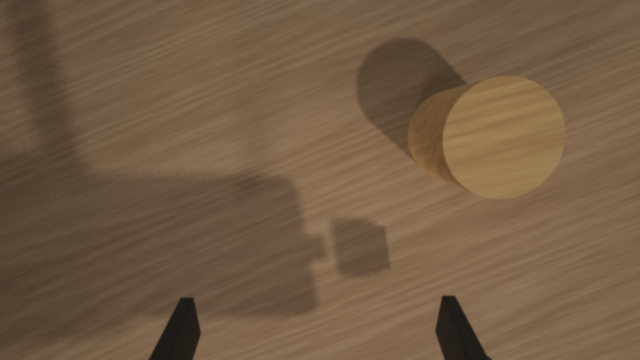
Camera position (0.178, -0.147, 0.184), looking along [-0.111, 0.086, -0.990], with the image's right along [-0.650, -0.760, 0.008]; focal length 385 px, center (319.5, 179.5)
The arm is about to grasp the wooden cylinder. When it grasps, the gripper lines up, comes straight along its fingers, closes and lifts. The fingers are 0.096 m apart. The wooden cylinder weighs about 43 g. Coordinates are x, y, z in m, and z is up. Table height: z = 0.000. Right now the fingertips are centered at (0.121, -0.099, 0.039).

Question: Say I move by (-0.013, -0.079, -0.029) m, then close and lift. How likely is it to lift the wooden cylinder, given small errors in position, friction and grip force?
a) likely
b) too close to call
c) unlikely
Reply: c

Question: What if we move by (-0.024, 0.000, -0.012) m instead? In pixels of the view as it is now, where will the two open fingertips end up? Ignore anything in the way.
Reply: (243, 341) and (463, 339)
